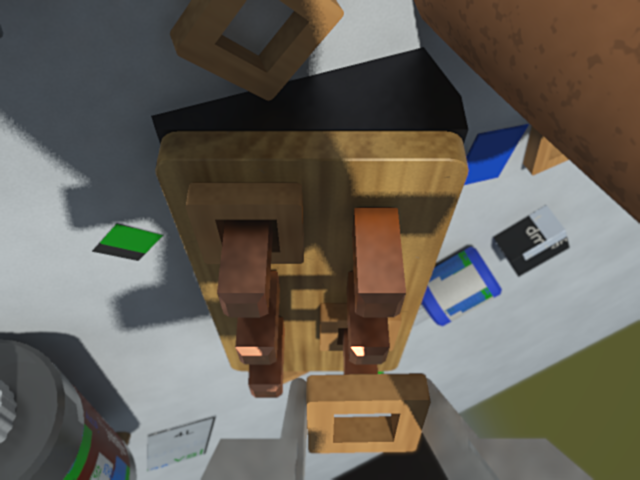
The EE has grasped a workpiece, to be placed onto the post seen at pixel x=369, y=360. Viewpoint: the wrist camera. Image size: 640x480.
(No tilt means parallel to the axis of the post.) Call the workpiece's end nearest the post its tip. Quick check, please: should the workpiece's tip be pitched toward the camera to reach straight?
Yes

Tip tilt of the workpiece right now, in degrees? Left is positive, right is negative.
+2.1°

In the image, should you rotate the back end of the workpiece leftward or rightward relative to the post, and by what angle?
Leftward, 2.1°

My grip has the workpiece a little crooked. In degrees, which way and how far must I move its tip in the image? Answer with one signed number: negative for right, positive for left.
-2.1°

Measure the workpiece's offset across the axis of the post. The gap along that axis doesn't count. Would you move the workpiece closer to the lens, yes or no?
No

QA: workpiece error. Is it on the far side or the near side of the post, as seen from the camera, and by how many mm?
Near side, 16.3 mm

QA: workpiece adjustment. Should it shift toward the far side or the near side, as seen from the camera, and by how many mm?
Far side, 16.3 mm

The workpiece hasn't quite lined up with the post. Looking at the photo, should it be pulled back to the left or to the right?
It should be pulled back to the right.

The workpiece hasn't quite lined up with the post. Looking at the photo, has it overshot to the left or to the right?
It has overshot to the left.
